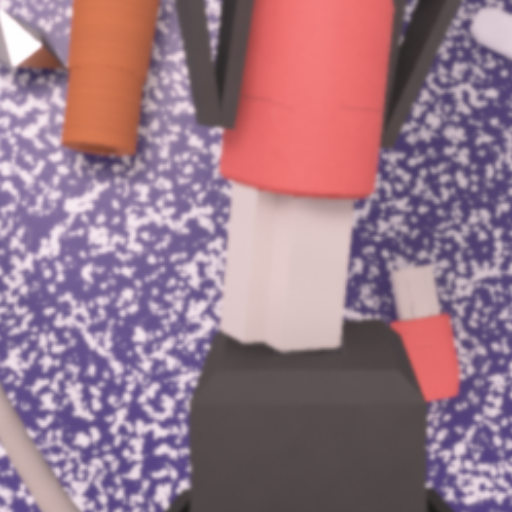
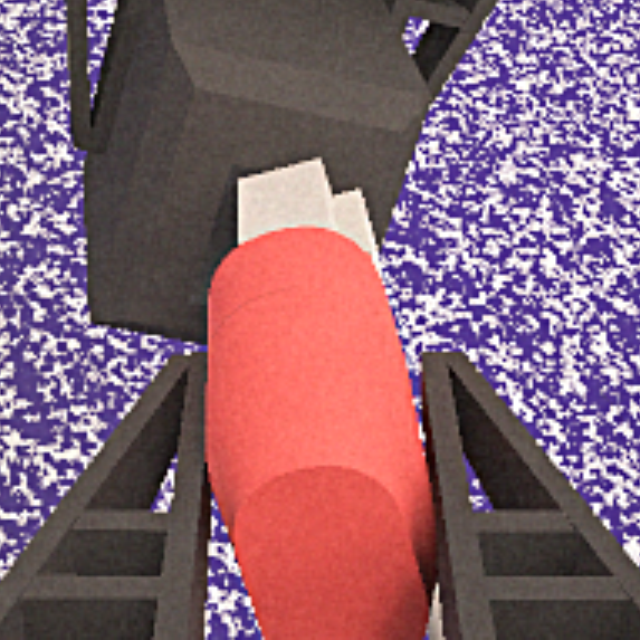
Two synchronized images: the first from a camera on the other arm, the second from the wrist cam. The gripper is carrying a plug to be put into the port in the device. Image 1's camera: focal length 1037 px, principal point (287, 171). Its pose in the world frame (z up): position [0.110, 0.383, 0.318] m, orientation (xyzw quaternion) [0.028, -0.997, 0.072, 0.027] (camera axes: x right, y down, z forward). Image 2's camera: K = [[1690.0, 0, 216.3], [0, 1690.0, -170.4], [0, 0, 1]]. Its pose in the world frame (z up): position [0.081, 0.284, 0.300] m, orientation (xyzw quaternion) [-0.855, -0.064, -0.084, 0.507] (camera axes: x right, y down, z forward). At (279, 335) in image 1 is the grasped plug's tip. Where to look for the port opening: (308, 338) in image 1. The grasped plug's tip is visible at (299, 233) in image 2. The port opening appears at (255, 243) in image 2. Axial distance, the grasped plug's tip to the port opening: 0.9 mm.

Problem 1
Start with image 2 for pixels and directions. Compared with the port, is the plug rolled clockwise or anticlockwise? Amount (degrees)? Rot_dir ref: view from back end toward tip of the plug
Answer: 32 degrees anticlockwise
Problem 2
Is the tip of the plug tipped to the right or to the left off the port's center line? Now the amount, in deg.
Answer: 5 degrees right
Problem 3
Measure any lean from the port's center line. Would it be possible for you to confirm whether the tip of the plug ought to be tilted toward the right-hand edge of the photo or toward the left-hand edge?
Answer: It ought to be tilted toward the left-hand edge.
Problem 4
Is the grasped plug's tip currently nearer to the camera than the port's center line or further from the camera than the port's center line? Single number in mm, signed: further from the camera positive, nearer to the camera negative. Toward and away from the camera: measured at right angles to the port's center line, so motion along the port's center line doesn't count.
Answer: 0
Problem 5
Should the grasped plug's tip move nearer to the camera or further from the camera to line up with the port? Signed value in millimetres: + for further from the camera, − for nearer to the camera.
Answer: 0
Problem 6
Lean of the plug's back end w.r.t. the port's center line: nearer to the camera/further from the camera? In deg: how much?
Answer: 3 degrees nearer
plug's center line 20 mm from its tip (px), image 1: (298, 136)
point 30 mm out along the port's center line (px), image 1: (305, 42)
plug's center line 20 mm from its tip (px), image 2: (313, 380)
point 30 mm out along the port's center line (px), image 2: (313, 499)
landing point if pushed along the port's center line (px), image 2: (297, 227)
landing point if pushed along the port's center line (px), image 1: (280, 343)
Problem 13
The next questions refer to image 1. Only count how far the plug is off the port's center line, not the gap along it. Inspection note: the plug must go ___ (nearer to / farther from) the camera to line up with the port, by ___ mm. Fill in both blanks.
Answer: Farther from, 2 mm
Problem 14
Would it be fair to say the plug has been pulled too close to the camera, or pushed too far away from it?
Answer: pulled
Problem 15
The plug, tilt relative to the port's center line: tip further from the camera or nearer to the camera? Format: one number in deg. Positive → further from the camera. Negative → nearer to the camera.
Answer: +1
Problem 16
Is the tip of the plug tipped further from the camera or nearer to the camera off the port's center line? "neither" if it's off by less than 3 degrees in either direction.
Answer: neither
